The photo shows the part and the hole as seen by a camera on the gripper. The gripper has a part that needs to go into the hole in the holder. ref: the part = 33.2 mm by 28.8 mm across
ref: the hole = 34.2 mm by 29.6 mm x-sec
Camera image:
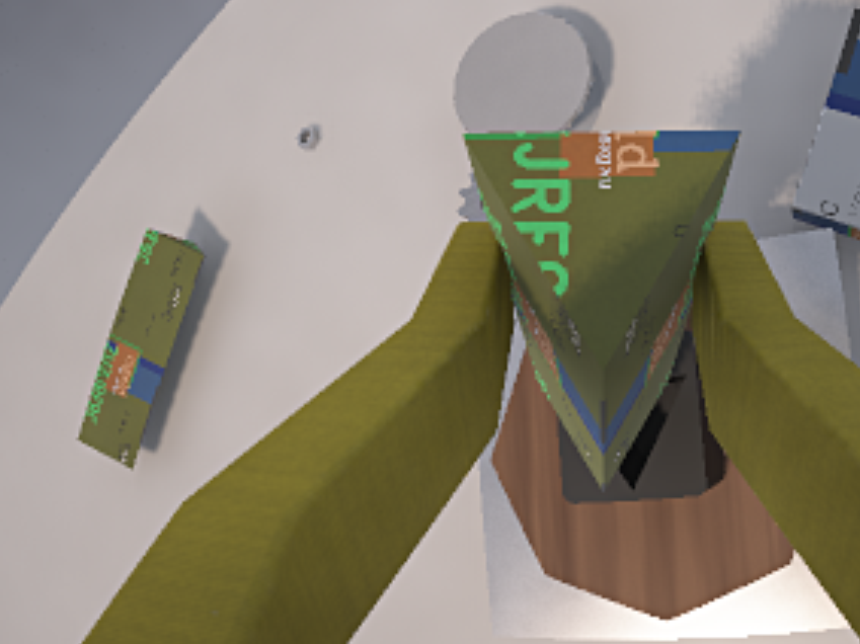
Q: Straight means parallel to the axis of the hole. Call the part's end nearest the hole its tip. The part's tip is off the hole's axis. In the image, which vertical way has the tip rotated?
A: Down
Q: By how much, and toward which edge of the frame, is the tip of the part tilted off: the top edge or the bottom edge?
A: 12° toward the bottom edge
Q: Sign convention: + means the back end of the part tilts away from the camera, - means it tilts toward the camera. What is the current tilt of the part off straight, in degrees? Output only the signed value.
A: -18
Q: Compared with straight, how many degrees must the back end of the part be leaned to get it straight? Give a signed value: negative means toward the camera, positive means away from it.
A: +18°
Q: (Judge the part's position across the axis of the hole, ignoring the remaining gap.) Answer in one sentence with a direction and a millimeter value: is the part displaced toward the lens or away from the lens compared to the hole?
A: It is displaced 1.9 mm away from the lens.
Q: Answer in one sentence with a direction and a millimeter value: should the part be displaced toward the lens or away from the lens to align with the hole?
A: It should be displaced 1.9 mm toward the lens.
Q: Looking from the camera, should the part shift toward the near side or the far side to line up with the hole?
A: Near side
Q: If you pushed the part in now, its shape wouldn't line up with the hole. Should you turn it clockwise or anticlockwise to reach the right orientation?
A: Turn it anticlockwise.
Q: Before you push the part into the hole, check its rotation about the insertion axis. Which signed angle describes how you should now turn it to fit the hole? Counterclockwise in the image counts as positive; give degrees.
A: +3°
